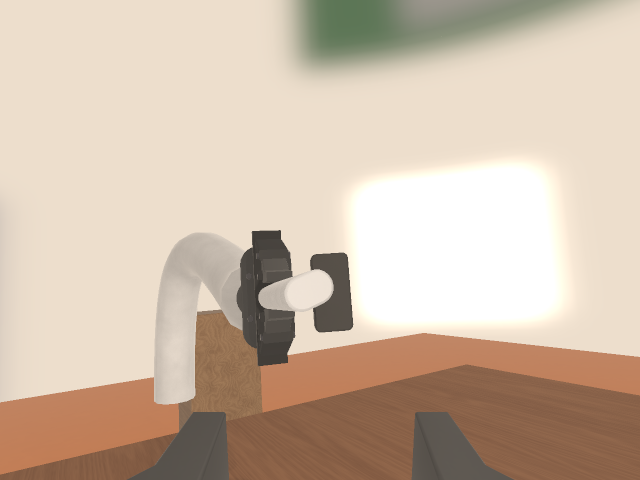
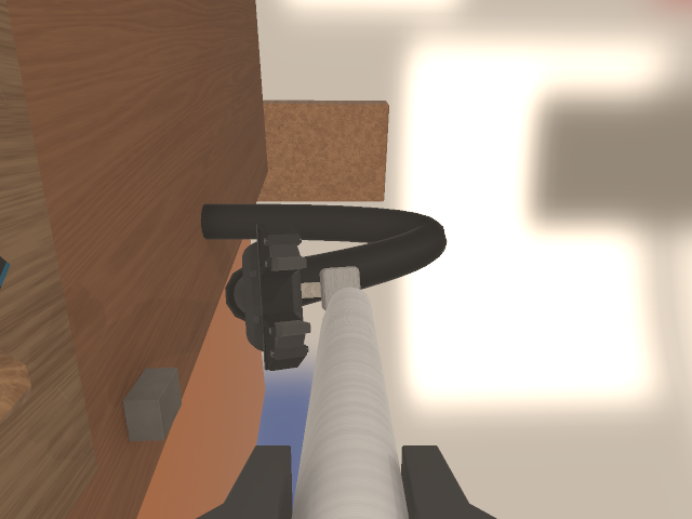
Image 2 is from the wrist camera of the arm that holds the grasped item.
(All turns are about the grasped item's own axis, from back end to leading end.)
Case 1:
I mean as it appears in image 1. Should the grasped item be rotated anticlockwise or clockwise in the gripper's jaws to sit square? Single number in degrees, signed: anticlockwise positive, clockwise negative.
-21

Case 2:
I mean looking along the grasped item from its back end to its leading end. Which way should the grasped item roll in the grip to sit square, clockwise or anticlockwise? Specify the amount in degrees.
Anticlockwise, 21°

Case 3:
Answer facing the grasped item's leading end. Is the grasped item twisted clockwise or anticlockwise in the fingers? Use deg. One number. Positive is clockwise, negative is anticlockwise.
-21

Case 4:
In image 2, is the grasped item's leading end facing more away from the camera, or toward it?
Away
